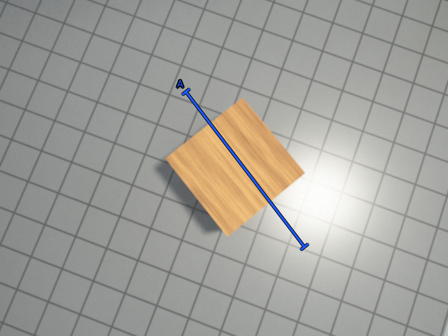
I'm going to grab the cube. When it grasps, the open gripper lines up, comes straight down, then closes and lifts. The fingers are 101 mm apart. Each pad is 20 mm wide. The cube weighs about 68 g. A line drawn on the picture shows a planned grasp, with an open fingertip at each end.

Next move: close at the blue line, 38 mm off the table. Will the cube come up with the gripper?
Yes
